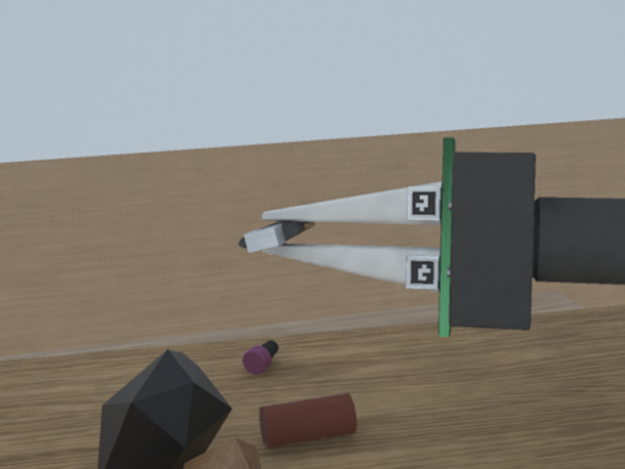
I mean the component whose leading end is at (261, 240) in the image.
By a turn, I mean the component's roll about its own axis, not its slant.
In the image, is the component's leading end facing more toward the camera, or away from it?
Toward

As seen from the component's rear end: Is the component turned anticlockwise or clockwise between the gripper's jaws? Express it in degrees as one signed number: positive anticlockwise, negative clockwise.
-15
